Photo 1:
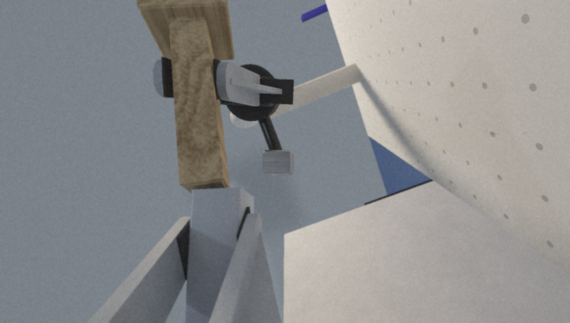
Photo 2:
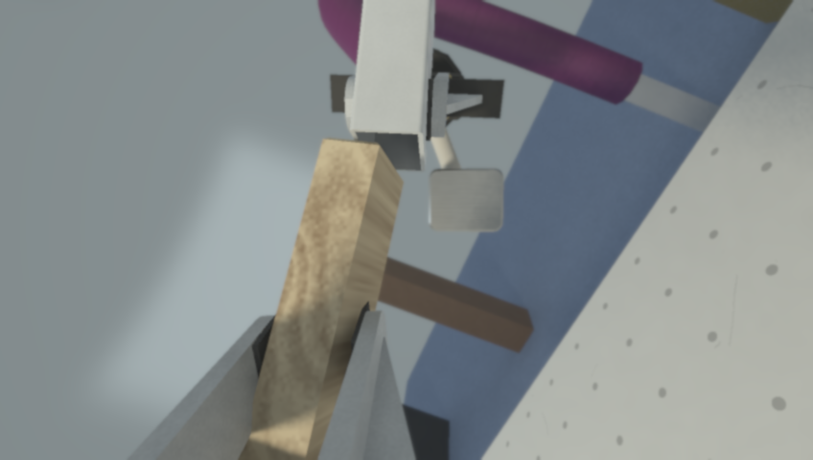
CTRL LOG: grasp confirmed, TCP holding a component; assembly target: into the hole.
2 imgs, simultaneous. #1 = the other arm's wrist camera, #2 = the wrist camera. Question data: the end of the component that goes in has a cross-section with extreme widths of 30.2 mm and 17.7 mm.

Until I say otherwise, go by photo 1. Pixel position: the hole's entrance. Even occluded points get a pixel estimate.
(226, 194)
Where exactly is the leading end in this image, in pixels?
(208, 190)
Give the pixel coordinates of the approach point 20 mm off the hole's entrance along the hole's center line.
(227, 153)
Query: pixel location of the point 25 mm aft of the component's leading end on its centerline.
(203, 141)
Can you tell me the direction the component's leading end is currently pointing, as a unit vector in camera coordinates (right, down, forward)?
[0.18, 0.94, -0.28]
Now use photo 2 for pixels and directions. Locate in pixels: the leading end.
(368, 159)
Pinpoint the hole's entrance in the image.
(391, 153)
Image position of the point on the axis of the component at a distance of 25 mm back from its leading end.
(350, 233)
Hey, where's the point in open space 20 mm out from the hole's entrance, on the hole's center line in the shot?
(387, 214)
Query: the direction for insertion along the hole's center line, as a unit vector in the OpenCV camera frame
[0.07, -0.98, 0.18]
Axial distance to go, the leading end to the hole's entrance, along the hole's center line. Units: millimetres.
1.6 mm
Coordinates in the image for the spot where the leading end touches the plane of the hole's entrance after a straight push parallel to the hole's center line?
(368, 154)
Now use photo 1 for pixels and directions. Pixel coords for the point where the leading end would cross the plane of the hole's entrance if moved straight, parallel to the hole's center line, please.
(208, 194)
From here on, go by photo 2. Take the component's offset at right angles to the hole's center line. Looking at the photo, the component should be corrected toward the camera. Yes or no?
Yes
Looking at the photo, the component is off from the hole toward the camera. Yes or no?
No
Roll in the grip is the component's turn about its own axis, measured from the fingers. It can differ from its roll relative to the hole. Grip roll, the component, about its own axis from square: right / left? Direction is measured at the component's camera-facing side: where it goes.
left
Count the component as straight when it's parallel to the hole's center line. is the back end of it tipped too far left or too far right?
left
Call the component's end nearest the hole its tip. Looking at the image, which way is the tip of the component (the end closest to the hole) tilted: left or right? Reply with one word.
right
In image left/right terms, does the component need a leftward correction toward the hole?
No
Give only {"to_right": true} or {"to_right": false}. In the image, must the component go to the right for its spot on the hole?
{"to_right": true}
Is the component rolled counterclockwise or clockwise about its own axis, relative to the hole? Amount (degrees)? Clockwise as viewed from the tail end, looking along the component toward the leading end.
9 degrees counterclockwise
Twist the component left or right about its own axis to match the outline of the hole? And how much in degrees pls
9 degrees right
